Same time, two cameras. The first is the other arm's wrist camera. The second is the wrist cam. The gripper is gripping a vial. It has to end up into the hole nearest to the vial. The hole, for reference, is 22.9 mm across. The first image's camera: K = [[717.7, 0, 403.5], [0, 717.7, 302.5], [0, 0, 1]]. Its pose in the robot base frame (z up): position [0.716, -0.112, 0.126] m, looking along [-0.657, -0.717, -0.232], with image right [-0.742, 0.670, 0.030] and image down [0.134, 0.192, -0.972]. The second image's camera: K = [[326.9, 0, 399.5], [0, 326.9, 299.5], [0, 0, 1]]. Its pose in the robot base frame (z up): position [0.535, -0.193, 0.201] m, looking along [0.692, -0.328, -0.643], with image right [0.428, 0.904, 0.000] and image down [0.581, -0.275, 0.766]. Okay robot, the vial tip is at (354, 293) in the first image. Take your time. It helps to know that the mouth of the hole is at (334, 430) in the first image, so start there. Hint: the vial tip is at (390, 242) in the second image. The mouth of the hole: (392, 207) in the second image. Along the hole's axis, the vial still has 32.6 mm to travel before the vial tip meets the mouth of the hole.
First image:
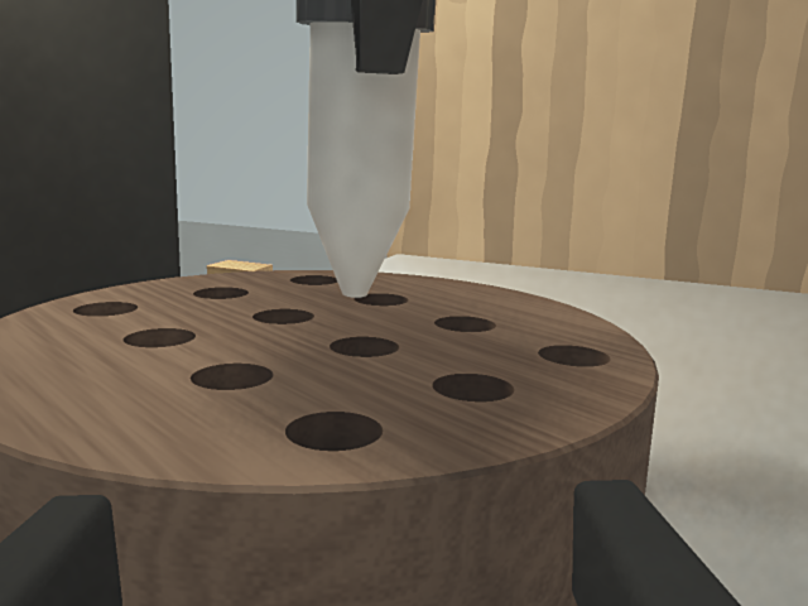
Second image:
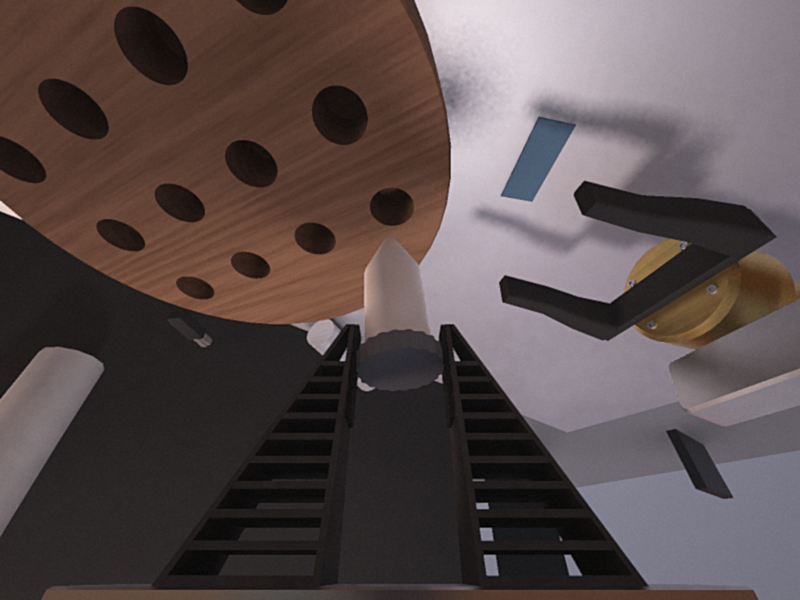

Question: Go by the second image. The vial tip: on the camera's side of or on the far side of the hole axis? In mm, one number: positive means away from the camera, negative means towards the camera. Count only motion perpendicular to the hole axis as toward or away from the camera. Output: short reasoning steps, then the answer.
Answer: The second image: tip at (390, 242), hole at (392, 207)
The first image: tip at (354, 293), hole at (334, 430)
Let g be the gap along the axis, d the offset away from the second image's camera, and s the offset to the right in the second image
s ≈ -0.5 mm
In the second image it looks 14.6 mm out along the axis: 0.56 g + 0.83 d = 14.6
In the first image it looks 30.3 mm out along the axis: 0.92 g - 0.06 d - 0.39 s = 30.3
Solving: g = 32.4 mm, d = -4.3 mm
So: -4.3
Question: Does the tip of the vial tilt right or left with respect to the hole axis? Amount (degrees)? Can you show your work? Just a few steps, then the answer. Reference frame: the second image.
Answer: Tip at (390, 242)
50 mm back along its center line: (398, 337)
If it were straight, that would be at (387, 338)
The difference has a component of 10.9 px right
At about 2.95 px/mm, that's 10.9 / 2.95 = 3.7 mm
Its rear end leans asin(3.7 / 50) = 4° that way, so its tip points left
So: Left, 4°
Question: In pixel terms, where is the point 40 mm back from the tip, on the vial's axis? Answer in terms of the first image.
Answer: (362, 111)
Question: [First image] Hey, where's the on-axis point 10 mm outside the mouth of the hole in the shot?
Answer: (334, 389)
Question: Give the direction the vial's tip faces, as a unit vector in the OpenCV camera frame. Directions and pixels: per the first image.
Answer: [-0.06, 0.95, 0.30]
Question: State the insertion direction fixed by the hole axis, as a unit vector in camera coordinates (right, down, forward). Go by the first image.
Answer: [-0.03, 0.97, 0.23]
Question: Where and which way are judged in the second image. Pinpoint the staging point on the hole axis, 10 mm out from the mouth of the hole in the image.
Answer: (391, 219)
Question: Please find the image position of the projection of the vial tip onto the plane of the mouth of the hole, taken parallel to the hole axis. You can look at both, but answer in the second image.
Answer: (391, 200)
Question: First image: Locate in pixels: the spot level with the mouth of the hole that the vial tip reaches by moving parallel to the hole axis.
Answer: (352, 427)
